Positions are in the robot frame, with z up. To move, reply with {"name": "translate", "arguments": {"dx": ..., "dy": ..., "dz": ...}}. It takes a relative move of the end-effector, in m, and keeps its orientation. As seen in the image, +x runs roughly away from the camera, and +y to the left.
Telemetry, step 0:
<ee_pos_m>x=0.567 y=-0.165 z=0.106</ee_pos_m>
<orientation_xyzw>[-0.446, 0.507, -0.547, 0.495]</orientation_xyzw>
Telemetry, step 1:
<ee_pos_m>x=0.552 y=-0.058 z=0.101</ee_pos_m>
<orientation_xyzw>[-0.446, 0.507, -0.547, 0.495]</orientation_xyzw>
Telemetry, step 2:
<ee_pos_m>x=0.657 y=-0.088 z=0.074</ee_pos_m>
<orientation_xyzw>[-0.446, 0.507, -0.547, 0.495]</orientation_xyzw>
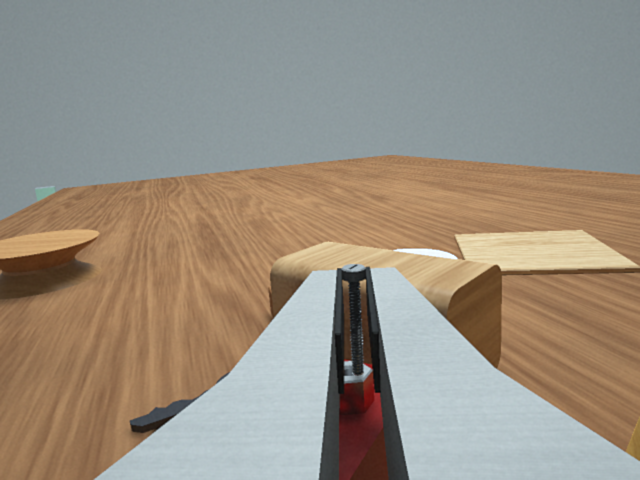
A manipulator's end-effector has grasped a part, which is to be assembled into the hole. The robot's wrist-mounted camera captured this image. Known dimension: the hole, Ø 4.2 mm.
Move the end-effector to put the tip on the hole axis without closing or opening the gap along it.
{"name": "translate", "arguments": {"dx": 0.004, "dy": 0.002, "dz": 0.000}}
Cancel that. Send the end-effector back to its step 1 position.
{"name": "translate", "arguments": {"dx": -0.105, "dy": 0.030, "dz": 0.027}}
